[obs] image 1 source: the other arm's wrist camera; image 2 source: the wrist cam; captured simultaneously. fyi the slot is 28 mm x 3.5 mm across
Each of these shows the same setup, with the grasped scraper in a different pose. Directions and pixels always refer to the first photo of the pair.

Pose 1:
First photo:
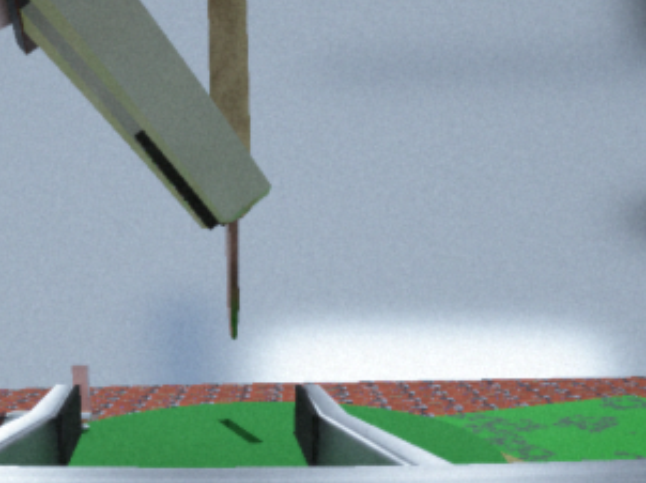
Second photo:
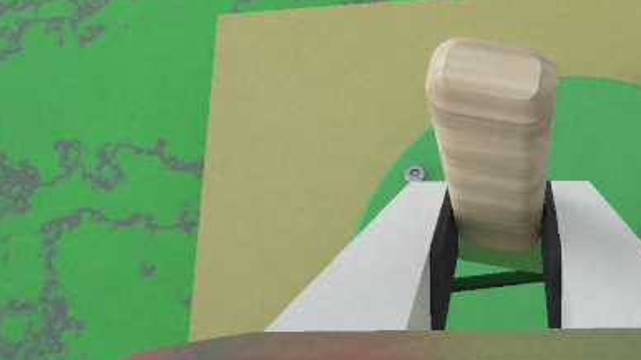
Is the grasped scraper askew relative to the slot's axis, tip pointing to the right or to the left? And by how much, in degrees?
left, 2 degrees
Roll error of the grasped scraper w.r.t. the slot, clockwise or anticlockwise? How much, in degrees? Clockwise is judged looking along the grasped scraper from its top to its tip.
clockwise, 16 degrees
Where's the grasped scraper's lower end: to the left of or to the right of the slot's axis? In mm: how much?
left, 0.8 mm
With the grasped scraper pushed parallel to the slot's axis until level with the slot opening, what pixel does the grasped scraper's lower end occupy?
(236, 432)

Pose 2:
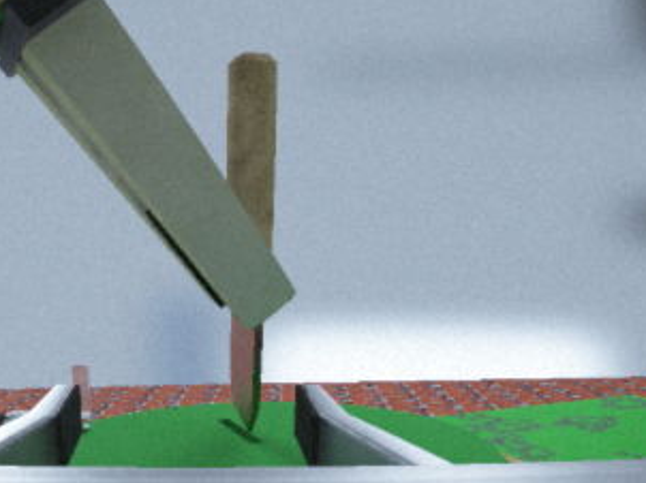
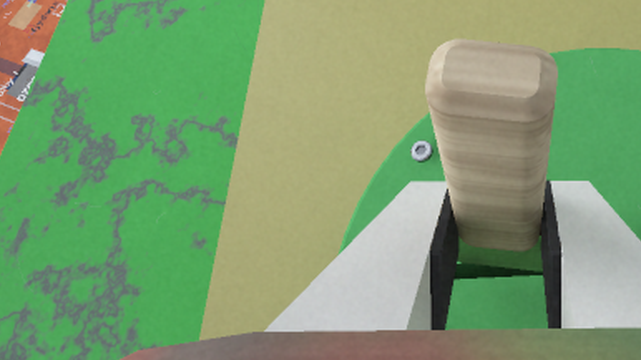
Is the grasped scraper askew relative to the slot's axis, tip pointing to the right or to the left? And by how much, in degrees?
left, 4 degrees
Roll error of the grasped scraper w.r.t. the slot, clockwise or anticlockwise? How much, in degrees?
clockwise, 7 degrees
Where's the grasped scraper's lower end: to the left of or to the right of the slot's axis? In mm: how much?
right, 1.0 mm
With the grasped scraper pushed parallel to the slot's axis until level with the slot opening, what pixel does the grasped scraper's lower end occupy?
(243, 433)

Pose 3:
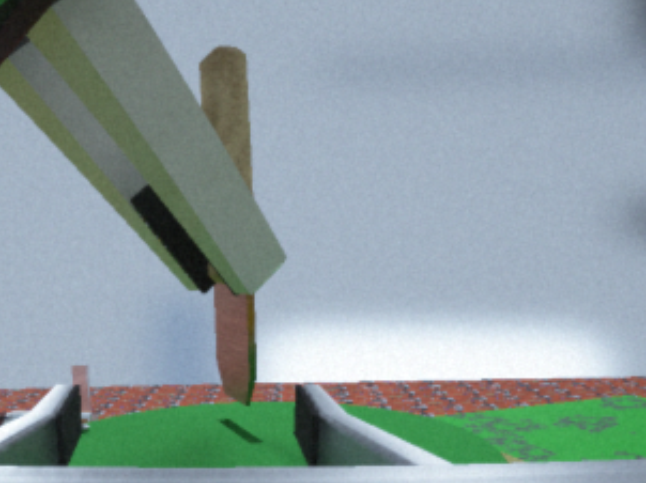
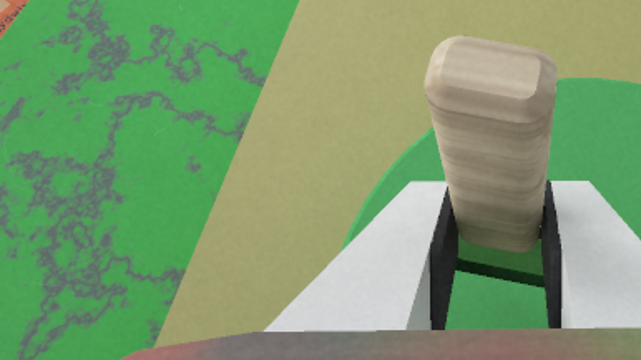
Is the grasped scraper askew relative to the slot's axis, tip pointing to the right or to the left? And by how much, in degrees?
0 degrees
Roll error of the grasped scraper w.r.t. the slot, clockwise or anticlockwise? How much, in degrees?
0 degrees
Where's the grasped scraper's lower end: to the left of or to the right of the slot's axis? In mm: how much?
left, 0.4 mm
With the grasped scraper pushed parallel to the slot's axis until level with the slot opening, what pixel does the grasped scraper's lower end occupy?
(237, 430)

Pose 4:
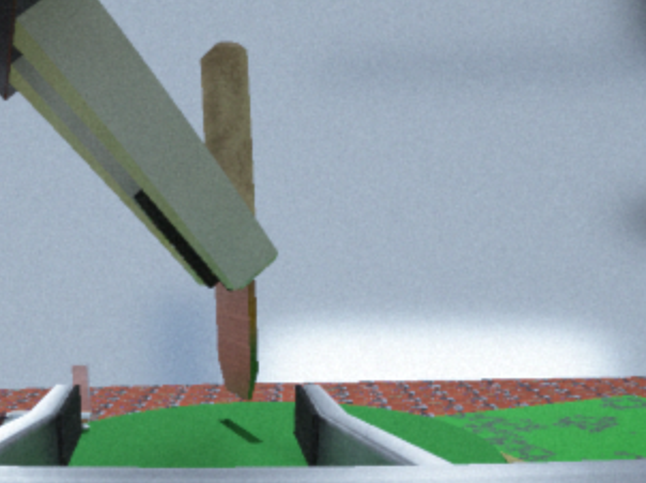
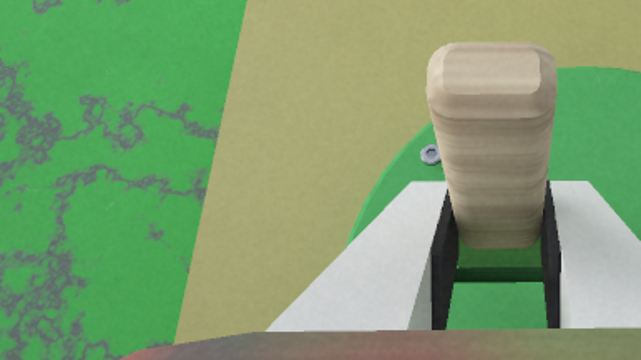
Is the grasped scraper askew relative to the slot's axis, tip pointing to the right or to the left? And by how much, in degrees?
0 degrees
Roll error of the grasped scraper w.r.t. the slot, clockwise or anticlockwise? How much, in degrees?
0 degrees
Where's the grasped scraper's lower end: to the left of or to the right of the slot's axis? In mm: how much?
0.0 mm
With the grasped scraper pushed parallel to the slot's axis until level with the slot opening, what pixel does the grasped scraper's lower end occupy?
(239, 430)
